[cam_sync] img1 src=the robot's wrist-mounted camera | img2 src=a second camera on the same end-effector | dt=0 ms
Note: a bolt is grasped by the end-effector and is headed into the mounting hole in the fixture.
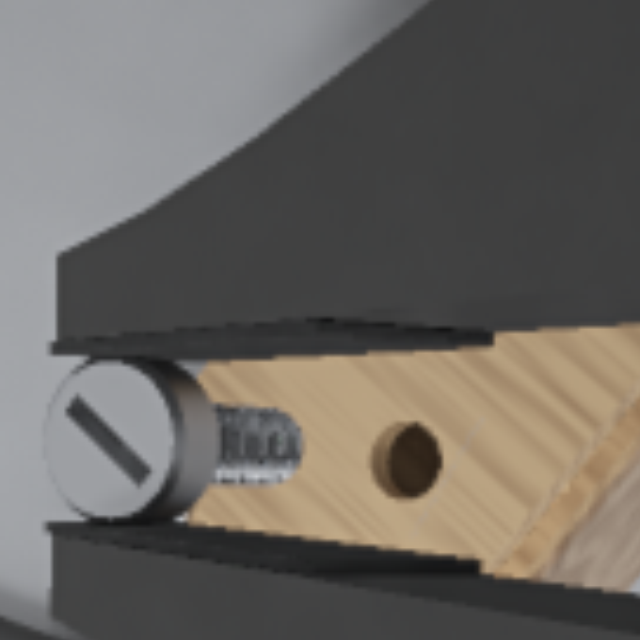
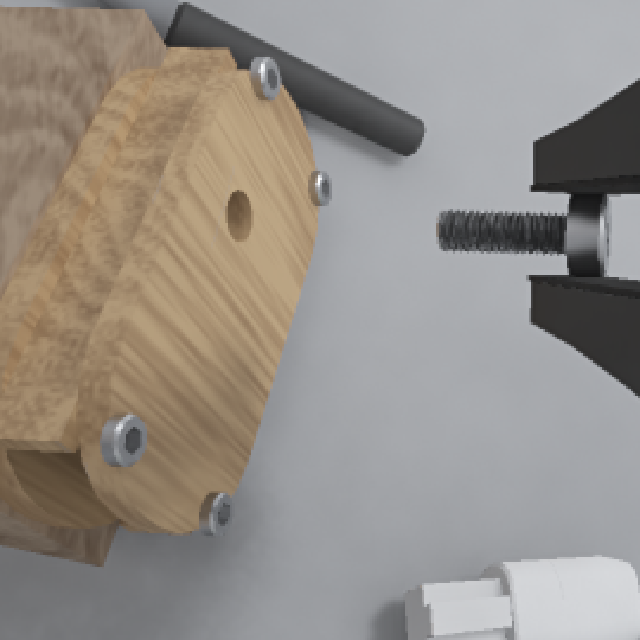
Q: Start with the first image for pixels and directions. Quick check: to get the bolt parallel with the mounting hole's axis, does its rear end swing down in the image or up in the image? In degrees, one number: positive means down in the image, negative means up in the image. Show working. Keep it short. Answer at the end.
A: Leading end at [272, 446]
20 mm back along its center line: [131, 441]
If it were straight, that would be at [131, 441]
The difference has a component of 0.0 px down in the image
At about 14.95 px/mm, that's 0.0 / 14.95 = 0.0 mm
Its rear end leans asin(0.0 / 20) = 0° that way
Final answer: 0
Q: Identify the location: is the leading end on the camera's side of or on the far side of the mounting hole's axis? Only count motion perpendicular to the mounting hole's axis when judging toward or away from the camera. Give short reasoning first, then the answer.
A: The first image: leading end at [272, 446], mounting hole at [405, 461]
The second image: leading end at [441, 230], mounting hole at [239, 216]
Let g be the gap along the axis, d the offset away from the first image's camera, and s the offset downward in the first image
s ≈ -0.9 mm
In the first image it looks 10.4 mm out along the axis: 0.41 g + 0.91 d + 0.01 s = 10.4
In the second image it looks 25.3 mm out along the axis: 0.89 g + 0.46 d = 25.3
Solving: g = 29.3 mm, d = -1.8 mm
Final answer: Camera's side
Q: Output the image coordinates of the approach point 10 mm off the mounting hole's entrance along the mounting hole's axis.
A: [358, 459]
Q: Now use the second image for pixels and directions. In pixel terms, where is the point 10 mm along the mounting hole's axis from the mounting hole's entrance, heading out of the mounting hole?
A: [309, 218]
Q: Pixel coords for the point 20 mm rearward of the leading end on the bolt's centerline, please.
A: [586, 235]
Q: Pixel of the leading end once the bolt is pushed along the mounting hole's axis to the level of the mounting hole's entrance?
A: [233, 222]
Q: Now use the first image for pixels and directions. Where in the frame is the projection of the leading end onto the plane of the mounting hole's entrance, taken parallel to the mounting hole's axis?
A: [424, 452]
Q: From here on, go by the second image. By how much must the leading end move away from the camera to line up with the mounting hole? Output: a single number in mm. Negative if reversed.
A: +1.9
